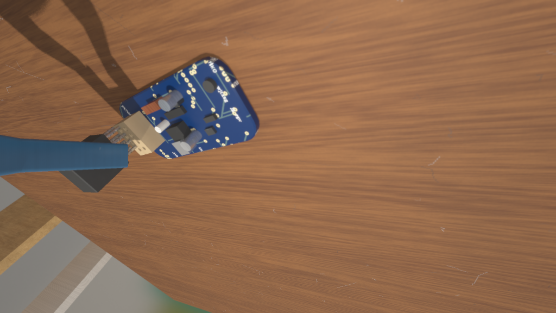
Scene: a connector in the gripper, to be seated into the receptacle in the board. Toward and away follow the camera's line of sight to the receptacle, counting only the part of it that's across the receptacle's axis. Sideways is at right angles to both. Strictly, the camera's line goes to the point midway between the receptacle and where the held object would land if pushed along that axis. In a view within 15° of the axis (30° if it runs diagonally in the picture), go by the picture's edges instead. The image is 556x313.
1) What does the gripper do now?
Swing the connector's back end 3.0° further from the camera, pivoting on its leading end. Twist it 11.1° anticlockwise, as seen from its back end. Shift the connector 2.6 mm toward the bottom of the picture and 2.4 mm nearer to the camera. Then push it straight in.

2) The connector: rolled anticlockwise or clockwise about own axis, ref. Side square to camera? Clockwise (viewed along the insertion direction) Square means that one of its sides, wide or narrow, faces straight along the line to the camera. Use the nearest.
Clockwise

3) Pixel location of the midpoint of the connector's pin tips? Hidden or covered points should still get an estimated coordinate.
[124, 137]

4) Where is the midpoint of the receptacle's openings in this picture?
[132, 139]

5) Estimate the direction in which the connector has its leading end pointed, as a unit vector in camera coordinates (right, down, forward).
[0.24, -0.66, 0.71]

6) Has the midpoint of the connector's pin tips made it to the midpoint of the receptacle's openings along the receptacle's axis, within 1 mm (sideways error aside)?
Yes

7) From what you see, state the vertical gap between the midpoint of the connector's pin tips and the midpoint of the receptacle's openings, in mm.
0.4 mm

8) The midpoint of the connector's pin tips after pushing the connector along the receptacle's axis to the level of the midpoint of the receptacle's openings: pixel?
[125, 137]
